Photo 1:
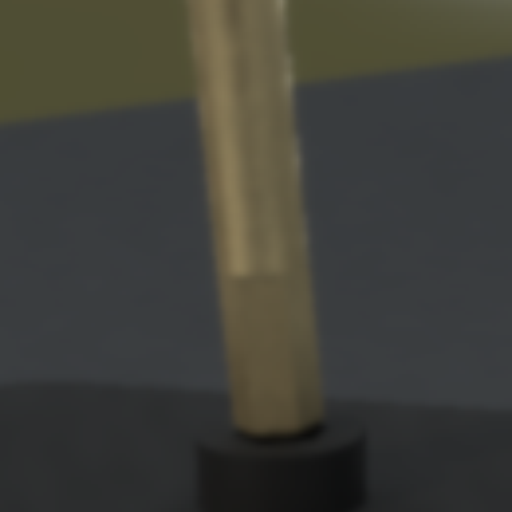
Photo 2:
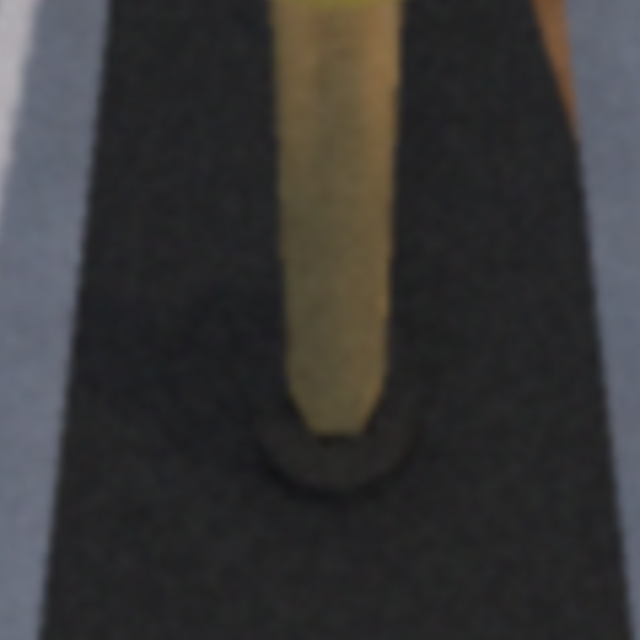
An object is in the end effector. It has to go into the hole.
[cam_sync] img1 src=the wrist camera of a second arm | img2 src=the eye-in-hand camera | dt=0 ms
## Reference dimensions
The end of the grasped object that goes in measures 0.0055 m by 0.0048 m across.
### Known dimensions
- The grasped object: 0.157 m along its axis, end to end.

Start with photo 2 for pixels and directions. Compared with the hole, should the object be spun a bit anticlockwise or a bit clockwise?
anticlockwise
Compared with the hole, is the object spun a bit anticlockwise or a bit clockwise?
clockwise
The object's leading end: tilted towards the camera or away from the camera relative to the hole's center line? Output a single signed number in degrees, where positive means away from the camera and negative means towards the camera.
4
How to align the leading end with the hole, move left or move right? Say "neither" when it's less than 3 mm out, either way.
neither
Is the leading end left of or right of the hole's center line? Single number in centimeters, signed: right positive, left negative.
0.00
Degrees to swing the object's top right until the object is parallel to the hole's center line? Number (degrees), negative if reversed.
-1
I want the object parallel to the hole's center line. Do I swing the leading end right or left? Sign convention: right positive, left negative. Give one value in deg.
1
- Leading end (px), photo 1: (279, 425)
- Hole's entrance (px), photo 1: (280, 430)
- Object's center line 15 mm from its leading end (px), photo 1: (254, 184)
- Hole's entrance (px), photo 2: (336, 391)
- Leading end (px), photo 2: (336, 390)
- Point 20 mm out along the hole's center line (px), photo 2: (330, 274)
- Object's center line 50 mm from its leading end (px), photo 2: (336, 129)
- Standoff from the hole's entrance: 0.03 cm
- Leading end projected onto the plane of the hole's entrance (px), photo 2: (336, 392)
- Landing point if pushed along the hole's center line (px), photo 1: (280, 430)
